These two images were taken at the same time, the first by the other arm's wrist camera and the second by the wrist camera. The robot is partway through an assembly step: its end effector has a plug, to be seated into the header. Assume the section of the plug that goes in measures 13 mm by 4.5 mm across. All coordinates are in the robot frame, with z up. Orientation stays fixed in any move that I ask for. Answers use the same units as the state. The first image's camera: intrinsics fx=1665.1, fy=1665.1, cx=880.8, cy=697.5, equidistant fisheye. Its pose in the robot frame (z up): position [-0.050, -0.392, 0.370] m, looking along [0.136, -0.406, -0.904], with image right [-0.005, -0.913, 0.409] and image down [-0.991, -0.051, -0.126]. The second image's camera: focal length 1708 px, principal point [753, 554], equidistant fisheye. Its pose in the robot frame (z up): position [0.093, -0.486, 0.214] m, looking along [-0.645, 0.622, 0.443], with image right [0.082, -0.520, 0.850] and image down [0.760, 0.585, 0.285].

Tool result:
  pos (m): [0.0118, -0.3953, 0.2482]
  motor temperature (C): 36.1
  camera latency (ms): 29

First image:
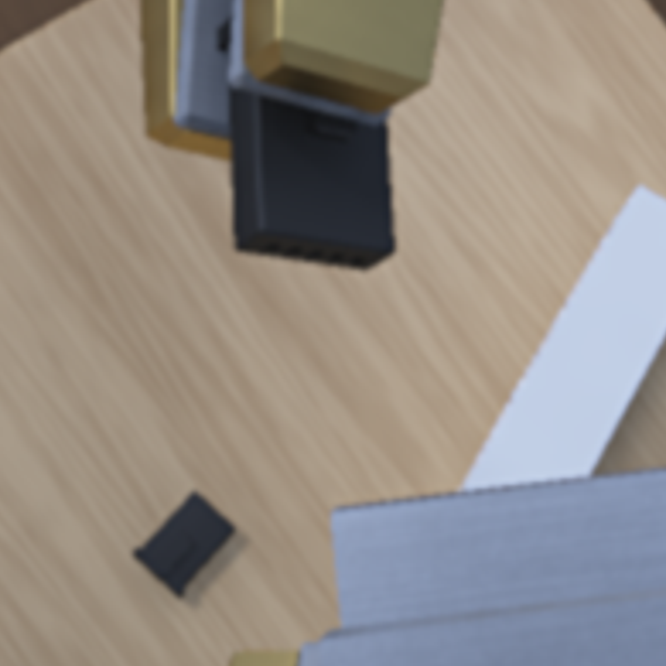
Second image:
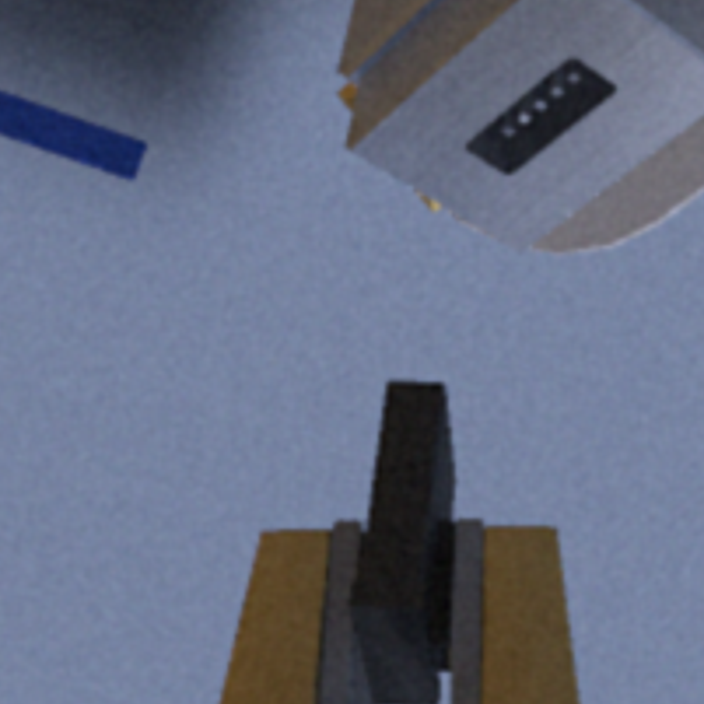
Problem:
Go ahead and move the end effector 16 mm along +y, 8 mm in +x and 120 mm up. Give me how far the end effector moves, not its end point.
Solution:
[0.0080, 0.0160, 0.1200]
